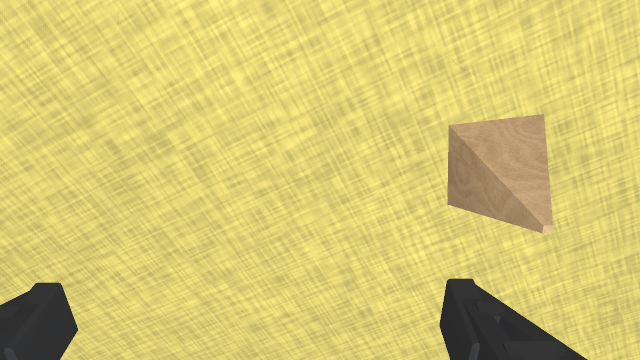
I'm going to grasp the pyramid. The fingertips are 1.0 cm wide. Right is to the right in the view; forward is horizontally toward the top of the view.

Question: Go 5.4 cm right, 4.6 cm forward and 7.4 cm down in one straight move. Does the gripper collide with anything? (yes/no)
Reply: no
